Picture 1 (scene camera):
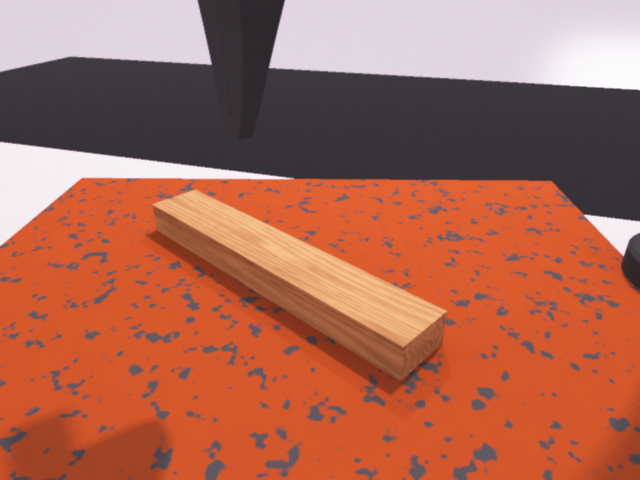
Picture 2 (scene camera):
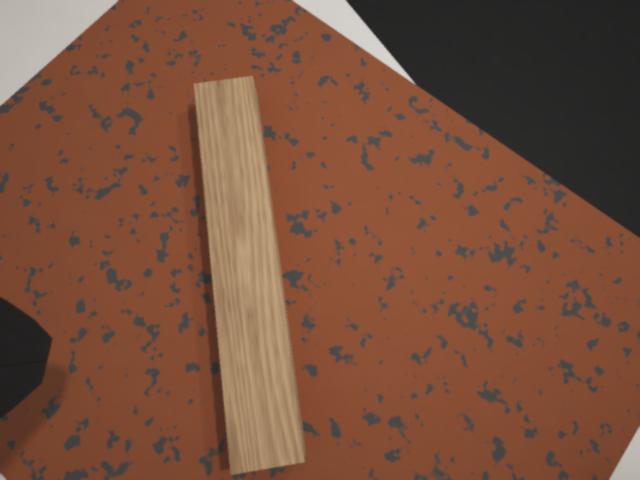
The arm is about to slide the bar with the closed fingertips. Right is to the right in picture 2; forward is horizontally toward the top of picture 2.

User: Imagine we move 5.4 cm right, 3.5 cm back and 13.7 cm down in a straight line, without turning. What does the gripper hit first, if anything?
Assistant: The bar
